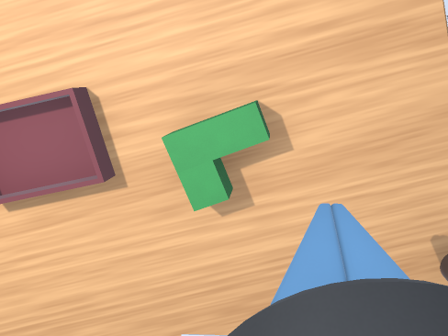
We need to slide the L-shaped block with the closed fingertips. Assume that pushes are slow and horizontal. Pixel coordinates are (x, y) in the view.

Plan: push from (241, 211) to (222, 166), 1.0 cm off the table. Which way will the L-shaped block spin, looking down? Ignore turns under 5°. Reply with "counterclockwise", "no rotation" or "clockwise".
no rotation
